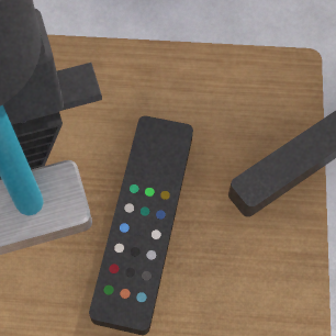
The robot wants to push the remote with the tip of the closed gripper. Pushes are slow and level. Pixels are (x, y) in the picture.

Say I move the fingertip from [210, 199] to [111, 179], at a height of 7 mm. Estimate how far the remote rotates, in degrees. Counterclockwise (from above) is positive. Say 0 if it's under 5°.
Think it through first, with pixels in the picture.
In the picture, it goes mostly left.
The center of mass is at [143, 220].
The push's line passes above the center of mass.
Pushing left, above the center of mass, turns it counterclockwise.
Answer: 38
